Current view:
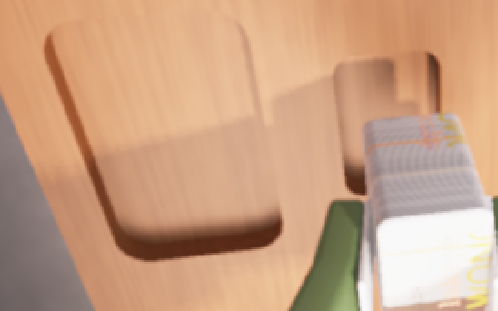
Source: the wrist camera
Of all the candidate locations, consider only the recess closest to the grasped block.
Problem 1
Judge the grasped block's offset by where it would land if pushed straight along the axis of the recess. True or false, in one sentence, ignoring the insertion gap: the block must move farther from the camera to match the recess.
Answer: True, it must move farther from the camera.
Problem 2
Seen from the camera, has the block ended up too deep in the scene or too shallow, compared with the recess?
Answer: Too shallow
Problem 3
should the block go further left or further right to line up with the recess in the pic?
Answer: further left
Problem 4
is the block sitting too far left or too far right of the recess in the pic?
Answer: too far right
